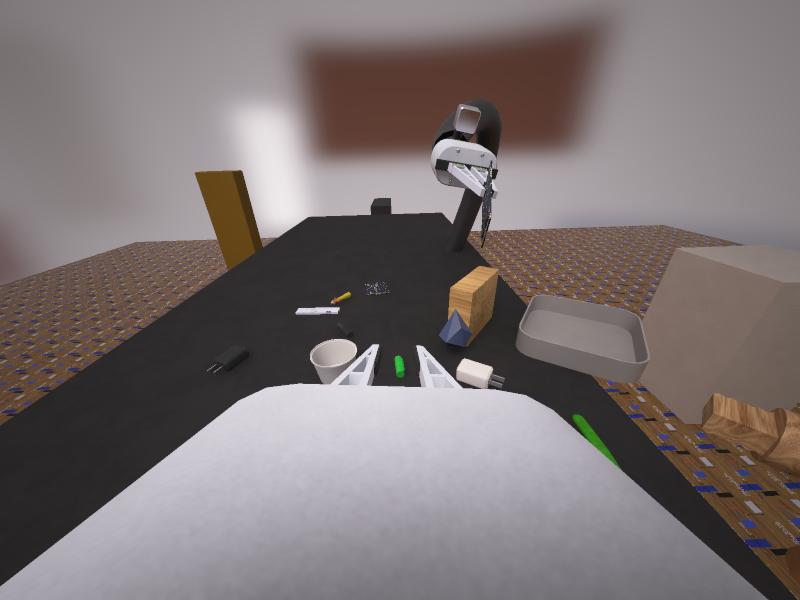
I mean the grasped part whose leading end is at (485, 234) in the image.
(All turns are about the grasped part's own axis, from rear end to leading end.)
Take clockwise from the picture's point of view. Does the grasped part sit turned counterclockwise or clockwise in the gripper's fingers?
counterclockwise
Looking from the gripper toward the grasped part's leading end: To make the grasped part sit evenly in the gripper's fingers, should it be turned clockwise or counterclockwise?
counterclockwise
